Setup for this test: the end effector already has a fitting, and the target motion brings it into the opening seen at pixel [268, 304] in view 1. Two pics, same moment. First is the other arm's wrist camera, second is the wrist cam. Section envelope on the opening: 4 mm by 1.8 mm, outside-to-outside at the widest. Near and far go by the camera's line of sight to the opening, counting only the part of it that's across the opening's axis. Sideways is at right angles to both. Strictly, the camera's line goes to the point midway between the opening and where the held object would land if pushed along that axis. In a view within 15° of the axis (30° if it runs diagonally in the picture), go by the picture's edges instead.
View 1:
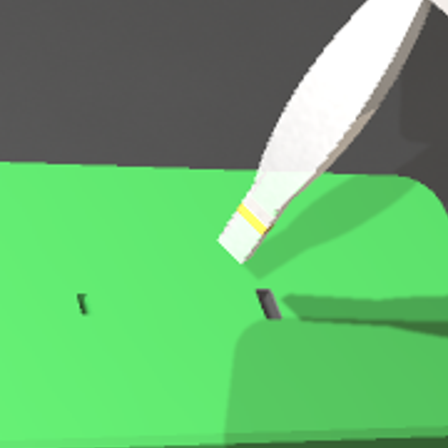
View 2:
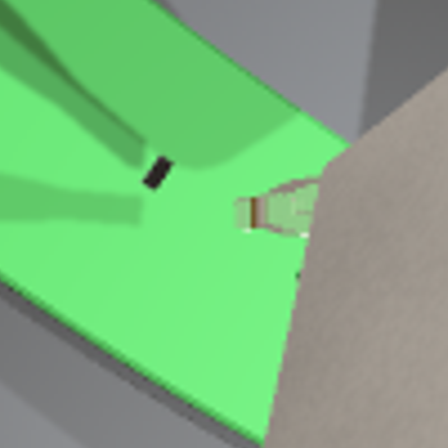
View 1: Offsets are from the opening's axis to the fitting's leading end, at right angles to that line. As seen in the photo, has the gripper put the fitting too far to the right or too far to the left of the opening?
It has put it too far to the left.
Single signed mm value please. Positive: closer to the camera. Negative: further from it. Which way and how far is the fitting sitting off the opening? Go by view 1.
5.8
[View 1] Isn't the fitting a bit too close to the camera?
Yes
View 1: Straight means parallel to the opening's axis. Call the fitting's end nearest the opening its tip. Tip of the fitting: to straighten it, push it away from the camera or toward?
Toward
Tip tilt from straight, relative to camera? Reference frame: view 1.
3° away from the camera.
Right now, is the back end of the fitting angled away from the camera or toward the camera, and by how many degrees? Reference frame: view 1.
Toward the camera, 3 degrees
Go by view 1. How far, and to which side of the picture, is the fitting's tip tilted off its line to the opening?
2° to the left
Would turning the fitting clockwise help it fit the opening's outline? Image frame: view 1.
Yes.
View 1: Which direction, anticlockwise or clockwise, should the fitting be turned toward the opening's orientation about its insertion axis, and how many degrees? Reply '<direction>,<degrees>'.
clockwise,31
